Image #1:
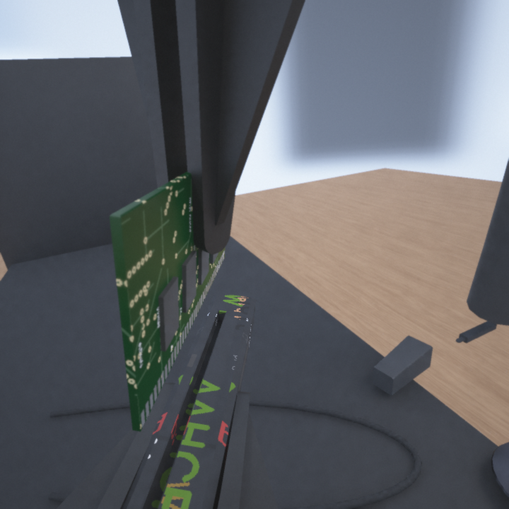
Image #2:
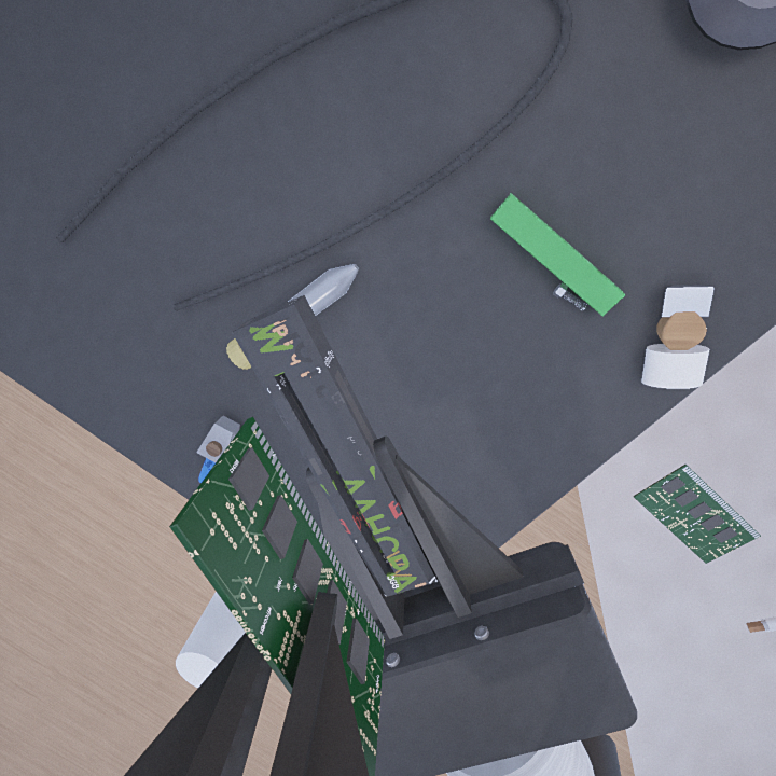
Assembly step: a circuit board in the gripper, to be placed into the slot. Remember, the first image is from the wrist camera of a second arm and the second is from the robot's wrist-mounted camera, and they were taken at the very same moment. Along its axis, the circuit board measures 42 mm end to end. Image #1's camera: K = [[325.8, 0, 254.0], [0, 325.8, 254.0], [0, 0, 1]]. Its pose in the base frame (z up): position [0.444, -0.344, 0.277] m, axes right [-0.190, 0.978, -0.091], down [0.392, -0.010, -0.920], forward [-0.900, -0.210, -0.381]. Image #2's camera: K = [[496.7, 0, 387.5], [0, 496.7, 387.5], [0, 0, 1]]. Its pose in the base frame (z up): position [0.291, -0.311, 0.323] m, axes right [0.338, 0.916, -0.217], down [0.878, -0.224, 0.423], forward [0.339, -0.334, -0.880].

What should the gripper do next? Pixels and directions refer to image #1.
It's lined up and straight, so guide it straight in.
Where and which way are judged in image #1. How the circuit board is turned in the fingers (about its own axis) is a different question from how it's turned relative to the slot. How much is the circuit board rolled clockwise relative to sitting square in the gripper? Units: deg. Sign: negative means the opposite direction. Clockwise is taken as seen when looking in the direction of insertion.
-30
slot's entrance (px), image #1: (196, 379)
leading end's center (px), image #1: (195, 312)
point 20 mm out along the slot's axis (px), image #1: (197, 330)
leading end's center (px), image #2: (322, 538)
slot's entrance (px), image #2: (338, 483)
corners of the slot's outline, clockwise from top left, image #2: (273, 377), (283, 373), (394, 573), (385, 576)
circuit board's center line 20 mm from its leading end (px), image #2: (307, 593)
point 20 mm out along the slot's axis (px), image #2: (328, 522)
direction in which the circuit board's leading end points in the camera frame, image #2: [0.05, -0.38, 0.92]
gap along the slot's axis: 27 mm
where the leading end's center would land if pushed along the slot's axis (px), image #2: (337, 484)
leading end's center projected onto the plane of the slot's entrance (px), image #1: (195, 379)
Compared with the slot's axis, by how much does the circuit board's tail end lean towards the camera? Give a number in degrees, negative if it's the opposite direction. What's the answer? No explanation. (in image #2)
0
